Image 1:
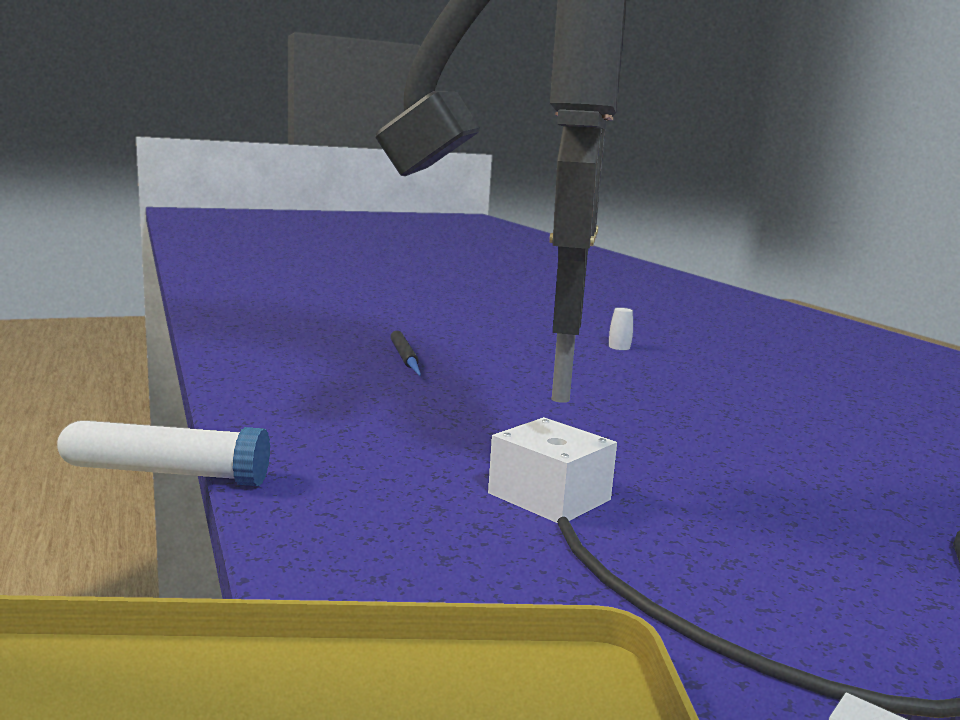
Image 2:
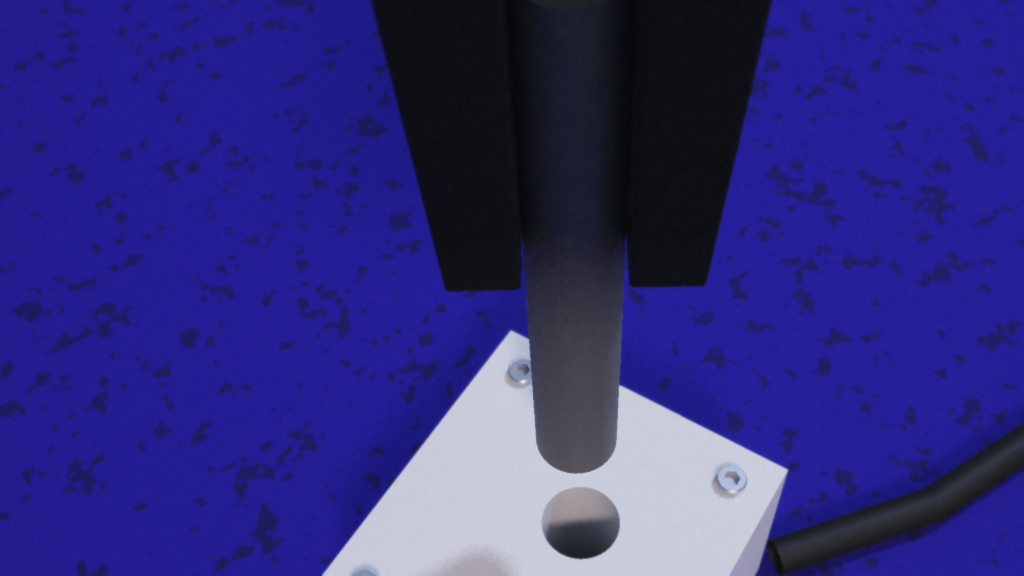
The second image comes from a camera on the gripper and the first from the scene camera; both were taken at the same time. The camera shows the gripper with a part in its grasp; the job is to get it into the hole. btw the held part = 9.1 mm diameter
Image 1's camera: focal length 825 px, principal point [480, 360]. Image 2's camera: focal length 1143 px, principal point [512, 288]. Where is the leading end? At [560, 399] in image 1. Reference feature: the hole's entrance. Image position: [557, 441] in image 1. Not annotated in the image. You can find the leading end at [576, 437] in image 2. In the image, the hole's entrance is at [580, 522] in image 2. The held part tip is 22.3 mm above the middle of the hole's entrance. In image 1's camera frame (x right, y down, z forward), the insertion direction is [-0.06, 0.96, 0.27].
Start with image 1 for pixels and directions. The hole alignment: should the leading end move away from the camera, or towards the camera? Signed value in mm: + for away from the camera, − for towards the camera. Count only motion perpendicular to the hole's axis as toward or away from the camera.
-0.4
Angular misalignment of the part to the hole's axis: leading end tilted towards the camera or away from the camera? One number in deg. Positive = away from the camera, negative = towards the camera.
0.0
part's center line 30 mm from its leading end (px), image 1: [565, 341]
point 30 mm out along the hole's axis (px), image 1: [562, 385]
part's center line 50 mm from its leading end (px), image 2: [572, 121]
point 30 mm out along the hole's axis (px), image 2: [579, 400]
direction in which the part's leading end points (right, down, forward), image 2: [0.05, 0.60, 0.80]
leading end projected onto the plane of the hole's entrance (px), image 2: [577, 523]
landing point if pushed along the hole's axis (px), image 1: [556, 441]
